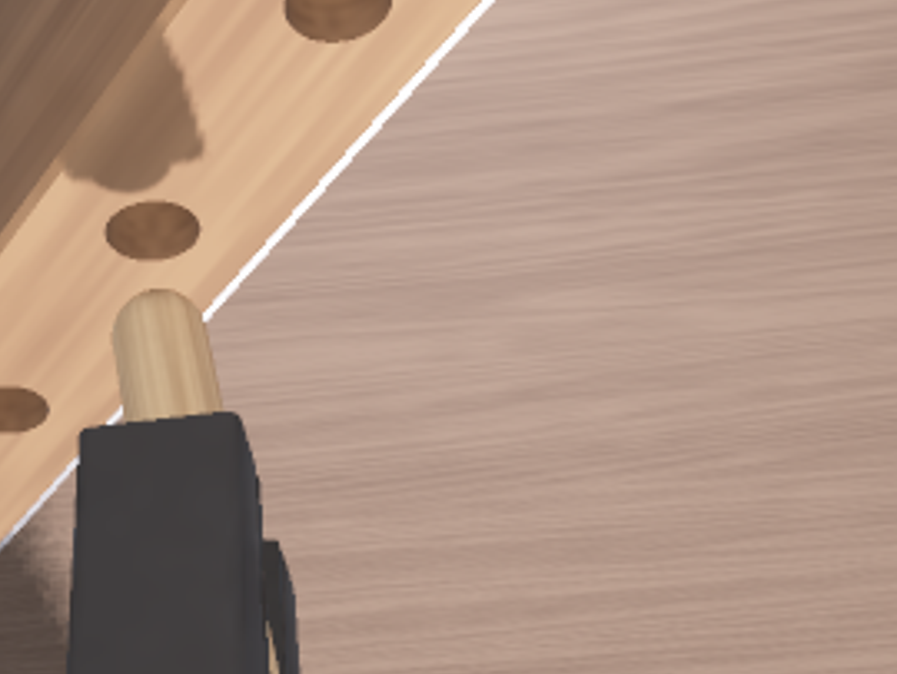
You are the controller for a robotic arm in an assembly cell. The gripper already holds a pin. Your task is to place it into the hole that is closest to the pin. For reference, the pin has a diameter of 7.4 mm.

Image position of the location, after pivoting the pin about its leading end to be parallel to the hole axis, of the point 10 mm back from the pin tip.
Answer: [158, 408]
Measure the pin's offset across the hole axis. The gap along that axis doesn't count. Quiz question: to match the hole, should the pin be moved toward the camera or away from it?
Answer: Away from it
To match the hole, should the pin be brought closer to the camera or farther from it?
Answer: Farther
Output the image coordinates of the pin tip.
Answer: [152, 298]
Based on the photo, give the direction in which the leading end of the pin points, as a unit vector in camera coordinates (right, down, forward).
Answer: [-0.15, -0.70, 0.70]
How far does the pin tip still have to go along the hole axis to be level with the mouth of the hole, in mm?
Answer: 7.7 mm
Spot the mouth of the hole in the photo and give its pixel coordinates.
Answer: [152, 231]
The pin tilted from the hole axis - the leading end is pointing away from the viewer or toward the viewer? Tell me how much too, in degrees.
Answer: Toward, 1°
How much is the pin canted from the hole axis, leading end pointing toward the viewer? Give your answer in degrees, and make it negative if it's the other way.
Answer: 1
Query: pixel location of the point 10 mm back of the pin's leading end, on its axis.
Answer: [172, 407]
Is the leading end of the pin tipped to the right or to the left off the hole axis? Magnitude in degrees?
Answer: Left, 6°
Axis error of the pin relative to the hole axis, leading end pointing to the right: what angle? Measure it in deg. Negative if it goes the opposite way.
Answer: -6
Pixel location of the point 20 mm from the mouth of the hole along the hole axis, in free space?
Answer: [164, 445]
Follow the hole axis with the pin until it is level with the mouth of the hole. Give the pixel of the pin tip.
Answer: [148, 221]
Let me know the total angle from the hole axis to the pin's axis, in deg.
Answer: 6°
